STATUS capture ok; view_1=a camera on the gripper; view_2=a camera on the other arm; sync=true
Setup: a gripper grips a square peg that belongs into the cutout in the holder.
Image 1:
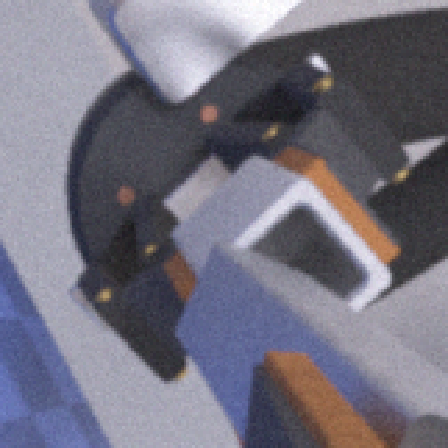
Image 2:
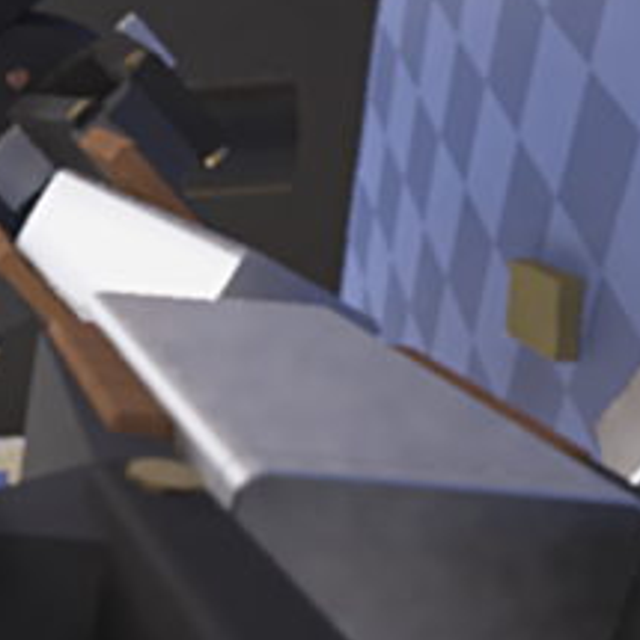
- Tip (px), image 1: x=242, y=307
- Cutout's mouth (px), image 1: x=295, y=277
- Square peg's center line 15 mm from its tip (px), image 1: x=260, y=325
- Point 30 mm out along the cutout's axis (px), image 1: x=332, y=311
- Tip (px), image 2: x=268, y=359
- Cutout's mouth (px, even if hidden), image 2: x=188, y=415
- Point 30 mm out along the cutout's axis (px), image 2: x=129, y=344
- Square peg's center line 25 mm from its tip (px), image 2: x=201, y=314
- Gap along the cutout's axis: 8.4 mm
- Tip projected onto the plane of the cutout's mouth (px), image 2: x=294, y=381
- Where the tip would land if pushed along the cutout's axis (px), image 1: x=235, y=298

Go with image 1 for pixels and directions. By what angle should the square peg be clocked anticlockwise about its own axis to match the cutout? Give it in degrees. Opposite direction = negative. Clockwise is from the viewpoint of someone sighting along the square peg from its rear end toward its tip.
-24

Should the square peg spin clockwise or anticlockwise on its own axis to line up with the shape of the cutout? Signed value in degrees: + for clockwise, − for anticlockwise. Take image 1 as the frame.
24

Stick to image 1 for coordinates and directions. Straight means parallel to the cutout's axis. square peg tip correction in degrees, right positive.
2

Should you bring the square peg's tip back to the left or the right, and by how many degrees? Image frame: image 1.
The right, 2°

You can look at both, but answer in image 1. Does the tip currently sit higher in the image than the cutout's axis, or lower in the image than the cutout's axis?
Lower

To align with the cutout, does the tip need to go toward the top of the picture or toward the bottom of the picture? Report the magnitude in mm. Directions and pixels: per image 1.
Up, 3.8 mm

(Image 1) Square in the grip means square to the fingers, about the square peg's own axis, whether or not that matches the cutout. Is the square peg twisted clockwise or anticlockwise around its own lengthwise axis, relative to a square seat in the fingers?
Clockwise

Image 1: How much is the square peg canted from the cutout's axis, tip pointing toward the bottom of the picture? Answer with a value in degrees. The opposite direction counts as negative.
0

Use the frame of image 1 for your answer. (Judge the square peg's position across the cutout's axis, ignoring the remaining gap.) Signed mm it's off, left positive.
11.0 mm

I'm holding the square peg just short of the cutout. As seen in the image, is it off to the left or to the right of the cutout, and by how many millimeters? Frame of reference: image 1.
To the left, 11.0 mm

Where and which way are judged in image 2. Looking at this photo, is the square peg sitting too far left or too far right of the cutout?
It's sitting too far right.
